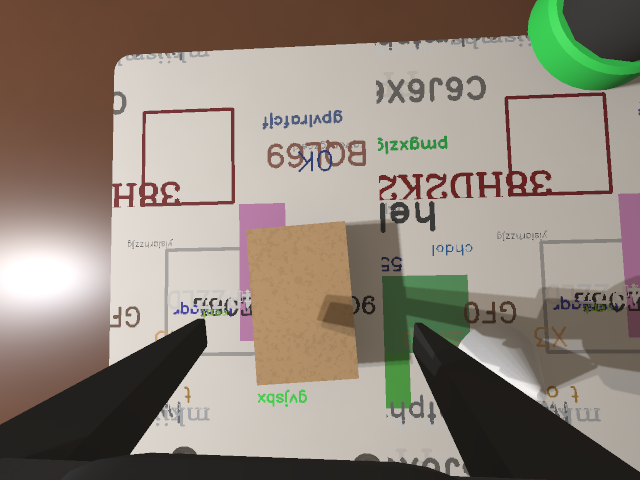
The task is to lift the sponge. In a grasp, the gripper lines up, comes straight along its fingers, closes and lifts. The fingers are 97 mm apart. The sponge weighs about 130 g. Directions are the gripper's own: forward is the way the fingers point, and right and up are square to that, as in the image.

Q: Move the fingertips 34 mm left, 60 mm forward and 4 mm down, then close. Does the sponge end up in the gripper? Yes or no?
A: No

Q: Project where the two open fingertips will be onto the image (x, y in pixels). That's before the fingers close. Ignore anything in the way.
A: (197, 289) and (336, 291)

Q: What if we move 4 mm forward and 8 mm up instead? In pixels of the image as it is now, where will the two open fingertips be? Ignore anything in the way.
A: (208, 312) and (412, 316)

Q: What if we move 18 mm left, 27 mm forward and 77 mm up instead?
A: (182, 165) and (372, 165)

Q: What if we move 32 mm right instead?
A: (272, 333) and (483, 337)

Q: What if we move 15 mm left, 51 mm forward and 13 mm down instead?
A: (220, 307) and (366, 309)

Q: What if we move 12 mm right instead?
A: (231, 332) and (439, 336)

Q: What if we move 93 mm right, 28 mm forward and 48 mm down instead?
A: (386, 382) and (554, 386)

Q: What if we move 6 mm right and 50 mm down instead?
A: (227, 420) and (419, 427)
